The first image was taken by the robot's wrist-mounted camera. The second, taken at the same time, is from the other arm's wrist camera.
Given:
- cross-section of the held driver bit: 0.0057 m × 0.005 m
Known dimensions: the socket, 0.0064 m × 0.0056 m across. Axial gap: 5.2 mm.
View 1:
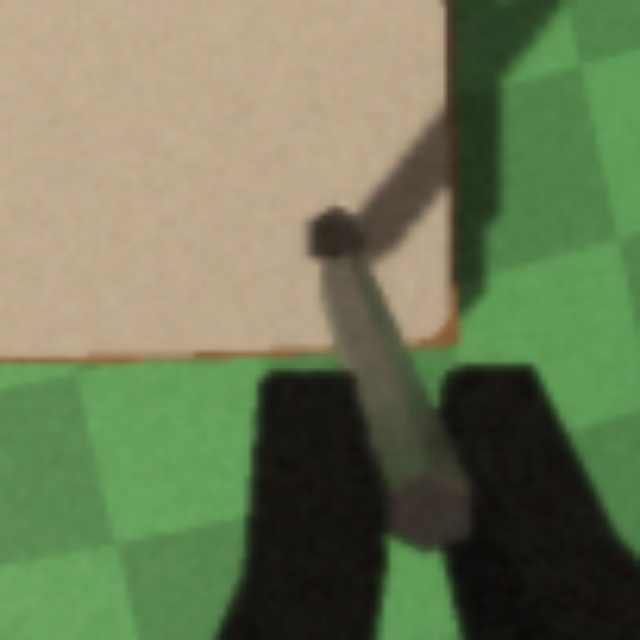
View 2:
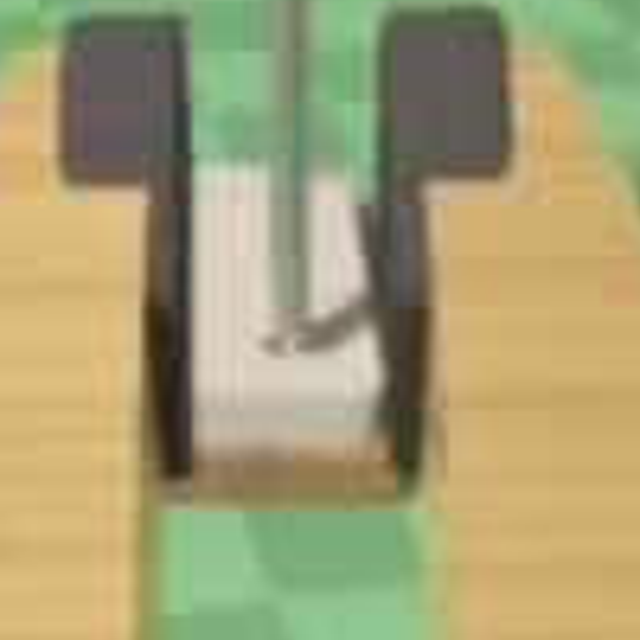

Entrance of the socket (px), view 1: (338,236)
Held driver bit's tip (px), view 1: (345,280)
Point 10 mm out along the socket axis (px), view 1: (352,251)
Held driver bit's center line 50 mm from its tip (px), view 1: (387,397)
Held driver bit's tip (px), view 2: (291,322)
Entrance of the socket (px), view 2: (287,341)
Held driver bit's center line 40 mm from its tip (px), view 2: (288,32)
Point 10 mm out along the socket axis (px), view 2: (292,274)
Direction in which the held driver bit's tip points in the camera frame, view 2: [-0.03, 0.85, 0.53]
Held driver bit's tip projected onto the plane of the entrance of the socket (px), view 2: (288,358)
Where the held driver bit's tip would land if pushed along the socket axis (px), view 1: (337,271)
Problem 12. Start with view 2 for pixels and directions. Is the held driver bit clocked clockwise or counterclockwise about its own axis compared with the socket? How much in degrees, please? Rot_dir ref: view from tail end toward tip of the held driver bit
Clockwise, 3 degrees
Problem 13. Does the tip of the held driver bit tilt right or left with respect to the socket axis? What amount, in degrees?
Right, 4 degrees
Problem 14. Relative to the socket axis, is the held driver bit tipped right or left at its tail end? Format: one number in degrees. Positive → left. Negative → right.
4
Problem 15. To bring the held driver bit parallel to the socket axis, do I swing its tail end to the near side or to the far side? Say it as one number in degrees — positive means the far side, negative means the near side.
1
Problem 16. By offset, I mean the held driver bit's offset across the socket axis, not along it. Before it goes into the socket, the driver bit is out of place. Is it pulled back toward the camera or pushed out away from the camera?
Pulled back
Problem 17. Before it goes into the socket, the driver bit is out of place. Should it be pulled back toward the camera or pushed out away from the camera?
Pushed out
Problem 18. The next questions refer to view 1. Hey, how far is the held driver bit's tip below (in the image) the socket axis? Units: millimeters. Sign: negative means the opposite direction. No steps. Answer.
4
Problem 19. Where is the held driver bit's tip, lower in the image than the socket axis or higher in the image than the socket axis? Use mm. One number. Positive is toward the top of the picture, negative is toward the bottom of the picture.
-4
